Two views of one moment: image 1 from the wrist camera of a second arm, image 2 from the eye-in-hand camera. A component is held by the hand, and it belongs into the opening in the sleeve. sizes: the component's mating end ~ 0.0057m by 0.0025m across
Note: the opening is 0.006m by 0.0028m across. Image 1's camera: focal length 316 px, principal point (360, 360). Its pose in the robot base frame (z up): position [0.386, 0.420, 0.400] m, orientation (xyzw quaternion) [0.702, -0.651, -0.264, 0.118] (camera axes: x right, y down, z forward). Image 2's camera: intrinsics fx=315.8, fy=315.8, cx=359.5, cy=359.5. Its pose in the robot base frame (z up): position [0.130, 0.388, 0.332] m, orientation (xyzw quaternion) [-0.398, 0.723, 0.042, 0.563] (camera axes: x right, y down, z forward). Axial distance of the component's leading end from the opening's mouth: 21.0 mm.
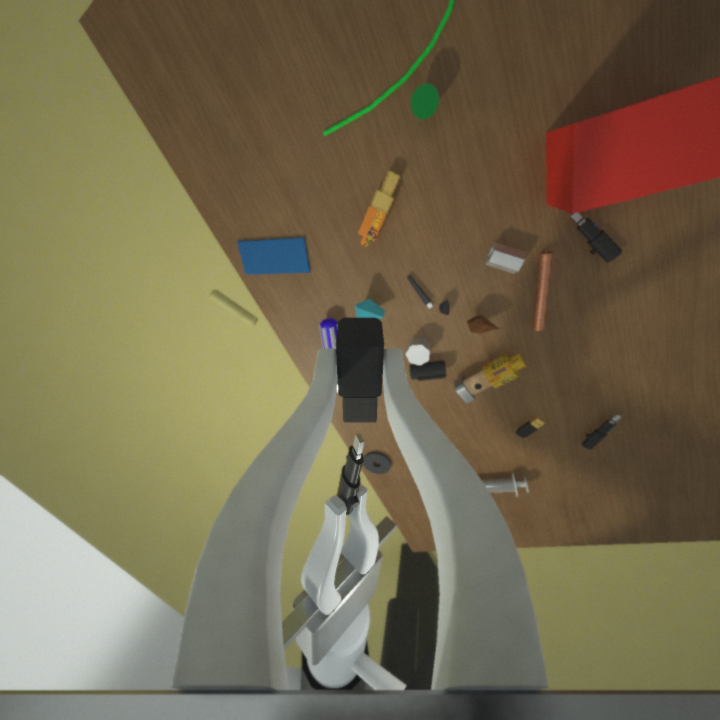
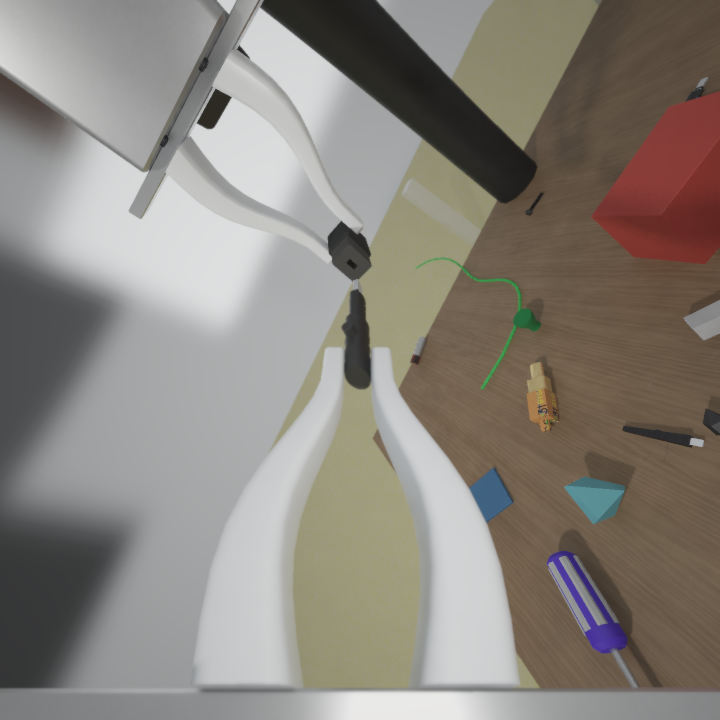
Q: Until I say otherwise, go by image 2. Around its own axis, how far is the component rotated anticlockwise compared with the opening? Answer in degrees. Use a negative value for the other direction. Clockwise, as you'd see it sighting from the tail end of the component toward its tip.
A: -23.8
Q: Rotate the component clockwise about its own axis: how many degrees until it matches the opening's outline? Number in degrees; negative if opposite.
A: -23.8
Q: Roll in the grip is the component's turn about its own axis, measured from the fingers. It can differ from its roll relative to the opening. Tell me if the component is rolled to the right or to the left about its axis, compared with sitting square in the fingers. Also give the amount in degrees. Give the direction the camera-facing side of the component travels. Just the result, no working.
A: left, 21.7°
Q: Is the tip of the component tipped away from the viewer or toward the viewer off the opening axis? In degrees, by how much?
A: toward, 5.9°
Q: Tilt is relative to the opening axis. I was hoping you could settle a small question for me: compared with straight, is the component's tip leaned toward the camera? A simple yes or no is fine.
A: Yes
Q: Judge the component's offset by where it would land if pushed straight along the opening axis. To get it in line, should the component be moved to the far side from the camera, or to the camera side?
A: To the camera side, 1.0 mm.
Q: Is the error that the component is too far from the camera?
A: Yes
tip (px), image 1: (359, 437)
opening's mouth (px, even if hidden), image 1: (360, 408)
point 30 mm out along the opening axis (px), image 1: (360, 452)
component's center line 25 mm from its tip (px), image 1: (352, 468)
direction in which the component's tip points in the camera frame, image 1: [0.15, -0.80, -0.58]
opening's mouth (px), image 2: (352, 264)
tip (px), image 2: (357, 284)
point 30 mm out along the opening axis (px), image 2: (357, 291)
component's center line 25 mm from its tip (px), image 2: (357, 317)
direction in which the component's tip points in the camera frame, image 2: [-0.01, -0.74, 0.68]
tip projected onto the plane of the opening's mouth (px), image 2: (353, 266)
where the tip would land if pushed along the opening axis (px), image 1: (359, 406)
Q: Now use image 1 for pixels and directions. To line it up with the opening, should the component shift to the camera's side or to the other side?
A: the camera's side
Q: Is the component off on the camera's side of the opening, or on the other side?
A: the other side
